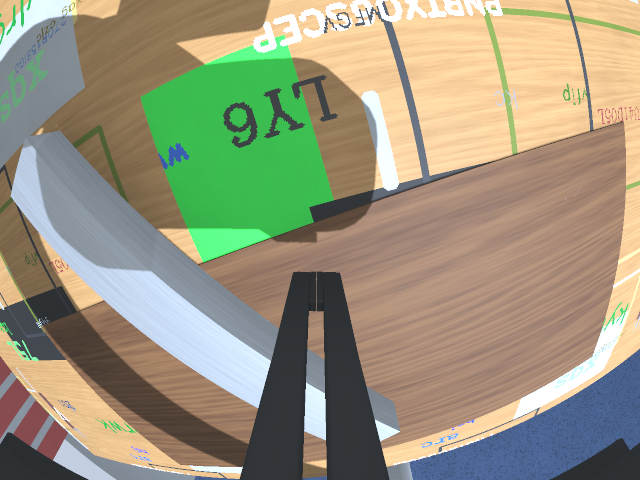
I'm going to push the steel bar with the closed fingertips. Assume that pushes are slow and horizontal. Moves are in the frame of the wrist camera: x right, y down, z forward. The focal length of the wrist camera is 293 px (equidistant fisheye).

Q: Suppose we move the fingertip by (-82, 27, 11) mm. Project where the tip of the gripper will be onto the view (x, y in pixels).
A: (148, 322)

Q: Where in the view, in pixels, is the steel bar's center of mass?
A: (207, 329)

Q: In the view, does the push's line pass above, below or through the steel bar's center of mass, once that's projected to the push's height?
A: Above it

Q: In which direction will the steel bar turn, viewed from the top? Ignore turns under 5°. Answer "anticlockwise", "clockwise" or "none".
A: anticlockwise

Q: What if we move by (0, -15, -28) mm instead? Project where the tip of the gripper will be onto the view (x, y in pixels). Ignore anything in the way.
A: (315, 234)

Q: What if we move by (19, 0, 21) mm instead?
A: (359, 269)

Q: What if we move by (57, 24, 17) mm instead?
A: (437, 319)
